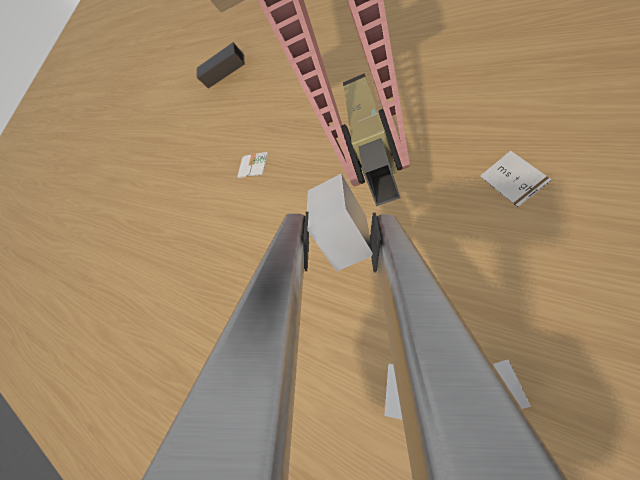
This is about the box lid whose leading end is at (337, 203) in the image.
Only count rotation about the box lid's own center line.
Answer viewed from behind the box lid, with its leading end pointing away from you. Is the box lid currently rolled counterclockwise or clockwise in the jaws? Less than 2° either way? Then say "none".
counterclockwise
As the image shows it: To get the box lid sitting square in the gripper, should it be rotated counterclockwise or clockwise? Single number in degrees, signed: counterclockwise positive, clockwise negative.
-30
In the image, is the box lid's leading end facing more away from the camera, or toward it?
away
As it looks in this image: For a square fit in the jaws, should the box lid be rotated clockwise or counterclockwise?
clockwise
